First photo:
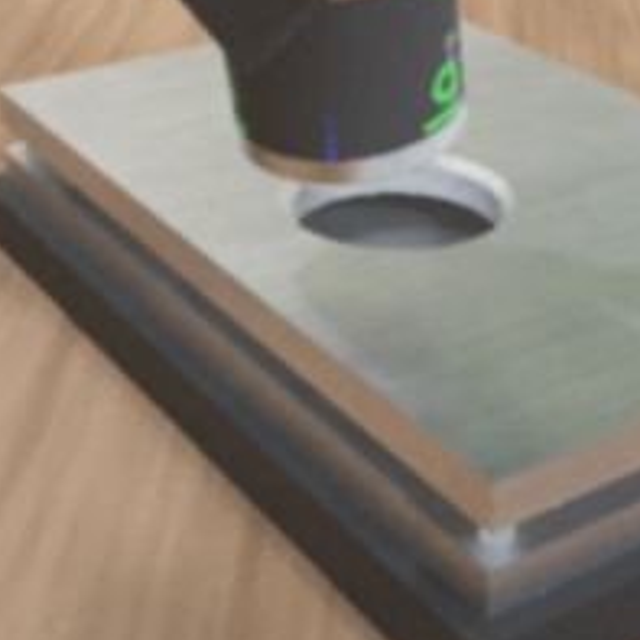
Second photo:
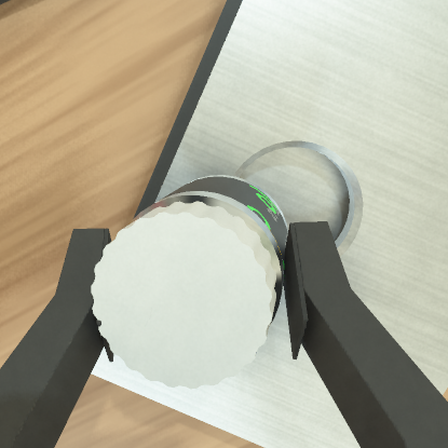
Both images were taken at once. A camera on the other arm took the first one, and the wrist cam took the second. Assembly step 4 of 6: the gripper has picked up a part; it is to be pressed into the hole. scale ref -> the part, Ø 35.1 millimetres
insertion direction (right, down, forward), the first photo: [0.00, 0.92, 0.39]
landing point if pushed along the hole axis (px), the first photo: (351, 250)

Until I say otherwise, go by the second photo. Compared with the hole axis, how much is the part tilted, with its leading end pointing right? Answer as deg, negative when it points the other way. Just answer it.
11

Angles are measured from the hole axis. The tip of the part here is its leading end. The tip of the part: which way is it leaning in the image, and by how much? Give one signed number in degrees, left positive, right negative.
-11°
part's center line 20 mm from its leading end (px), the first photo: (338, 16)
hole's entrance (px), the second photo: (292, 210)
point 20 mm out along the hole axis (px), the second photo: (304, 224)
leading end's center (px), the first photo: (352, 131)
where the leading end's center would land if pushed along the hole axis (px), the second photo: (218, 225)

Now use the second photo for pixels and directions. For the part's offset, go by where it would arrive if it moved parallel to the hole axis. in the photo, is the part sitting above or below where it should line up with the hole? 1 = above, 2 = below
2

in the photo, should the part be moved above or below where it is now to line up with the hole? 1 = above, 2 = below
1

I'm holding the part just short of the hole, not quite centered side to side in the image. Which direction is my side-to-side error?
Leftward.

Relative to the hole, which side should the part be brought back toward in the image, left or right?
Right

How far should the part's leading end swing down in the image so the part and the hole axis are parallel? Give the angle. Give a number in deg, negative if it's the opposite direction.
0
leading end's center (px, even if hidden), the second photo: (221, 241)
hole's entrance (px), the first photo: (396, 196)
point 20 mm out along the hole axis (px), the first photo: (398, 87)

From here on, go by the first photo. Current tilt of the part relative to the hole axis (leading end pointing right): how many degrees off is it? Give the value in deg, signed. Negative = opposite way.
6

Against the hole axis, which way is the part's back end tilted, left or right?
left

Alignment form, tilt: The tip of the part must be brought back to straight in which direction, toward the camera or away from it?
The tip must be brought back 9° toward the camera.

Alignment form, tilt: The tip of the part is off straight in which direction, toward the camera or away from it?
The tip is off straight by 9° away from the camera.
